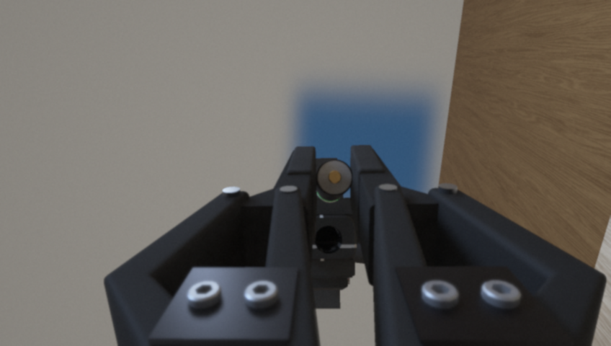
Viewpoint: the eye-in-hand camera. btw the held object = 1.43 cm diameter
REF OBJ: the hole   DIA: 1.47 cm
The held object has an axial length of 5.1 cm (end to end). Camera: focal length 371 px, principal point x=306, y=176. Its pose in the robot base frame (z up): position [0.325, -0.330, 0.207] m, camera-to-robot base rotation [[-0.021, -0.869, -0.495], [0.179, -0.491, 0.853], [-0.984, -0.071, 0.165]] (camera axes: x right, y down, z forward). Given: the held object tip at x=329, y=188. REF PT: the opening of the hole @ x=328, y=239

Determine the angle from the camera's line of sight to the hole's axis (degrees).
3.4

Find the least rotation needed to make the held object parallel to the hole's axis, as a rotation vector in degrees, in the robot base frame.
[0, 0, 0]

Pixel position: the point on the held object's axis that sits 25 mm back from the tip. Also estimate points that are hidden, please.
x=331, y=183

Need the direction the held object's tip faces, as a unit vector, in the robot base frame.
[-0.60, 0.79, 0.13]

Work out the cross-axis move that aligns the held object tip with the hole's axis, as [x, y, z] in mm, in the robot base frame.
[-21.2, -15.7, -1.8]

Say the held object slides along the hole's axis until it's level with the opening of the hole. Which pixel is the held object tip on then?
x=329, y=189

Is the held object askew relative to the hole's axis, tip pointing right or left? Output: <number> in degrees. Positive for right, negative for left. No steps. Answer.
0.0

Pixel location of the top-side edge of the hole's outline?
x=328, y=225

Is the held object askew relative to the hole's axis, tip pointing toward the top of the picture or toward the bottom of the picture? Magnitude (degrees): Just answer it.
0.0 deg

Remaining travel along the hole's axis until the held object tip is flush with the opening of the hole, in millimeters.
Unclear from nearly end-on: probably 0 to 15 mm. A look from the side would settle it.

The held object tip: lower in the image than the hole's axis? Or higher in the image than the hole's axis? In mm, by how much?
26.4 mm higher

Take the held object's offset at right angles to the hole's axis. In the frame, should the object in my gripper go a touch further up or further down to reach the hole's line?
down

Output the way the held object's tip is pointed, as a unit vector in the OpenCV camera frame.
[0.02, 0.12, 0.99]

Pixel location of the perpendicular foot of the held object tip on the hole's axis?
x=328, y=240
